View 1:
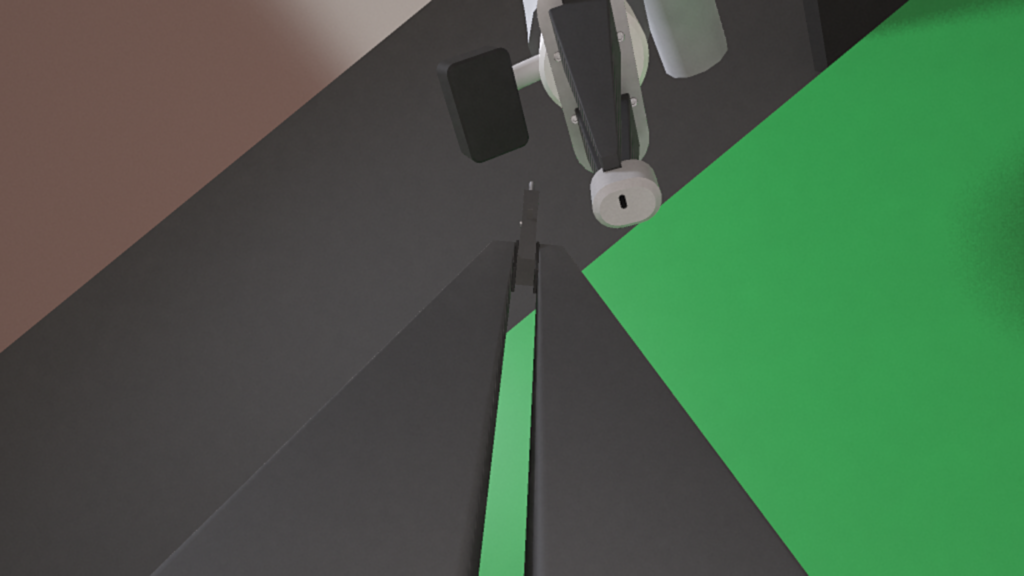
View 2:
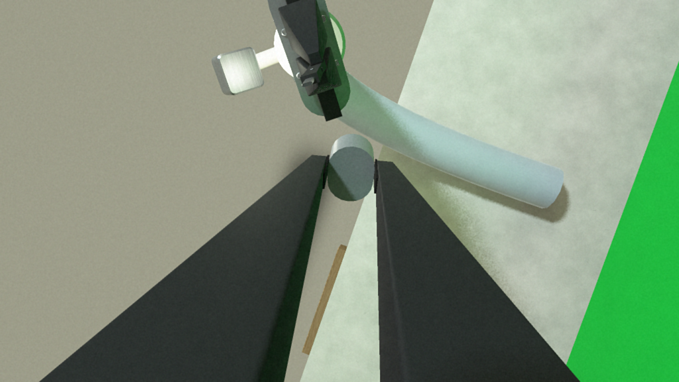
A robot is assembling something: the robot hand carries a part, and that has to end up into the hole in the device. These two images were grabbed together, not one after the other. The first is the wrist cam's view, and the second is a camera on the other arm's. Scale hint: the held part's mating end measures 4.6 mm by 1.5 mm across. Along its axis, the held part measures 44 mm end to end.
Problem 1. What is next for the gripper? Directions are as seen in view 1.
Twist the part 21.1 deg counterclockwise, as seen from its tail end. Move the part 27.7 mm right and 13.6 mm to the far side. Then slide it straight in.
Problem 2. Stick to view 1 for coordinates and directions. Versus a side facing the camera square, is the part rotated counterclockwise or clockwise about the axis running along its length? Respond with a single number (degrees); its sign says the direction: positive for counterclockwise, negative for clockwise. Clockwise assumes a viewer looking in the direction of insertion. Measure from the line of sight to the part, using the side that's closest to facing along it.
0.0
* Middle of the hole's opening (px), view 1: (622, 201)
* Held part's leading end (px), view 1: (531, 188)
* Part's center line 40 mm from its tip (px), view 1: (526, 262)
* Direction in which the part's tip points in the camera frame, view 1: [0.06, -0.59, 0.80]
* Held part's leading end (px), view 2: (307, 84)
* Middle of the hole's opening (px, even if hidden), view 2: (346, 155)
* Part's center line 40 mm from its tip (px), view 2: (317, 67)
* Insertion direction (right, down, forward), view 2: [-0.05, 0.47, -0.88]
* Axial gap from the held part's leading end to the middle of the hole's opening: 12.0 mm
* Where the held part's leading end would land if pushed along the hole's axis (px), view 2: (302, 91)
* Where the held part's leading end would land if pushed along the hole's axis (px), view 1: (533, 170)
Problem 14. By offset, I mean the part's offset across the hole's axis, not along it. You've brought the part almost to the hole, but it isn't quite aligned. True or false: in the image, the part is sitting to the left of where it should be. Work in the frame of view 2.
True
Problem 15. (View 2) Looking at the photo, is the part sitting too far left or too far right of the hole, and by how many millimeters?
Too far left, 23.3 mm
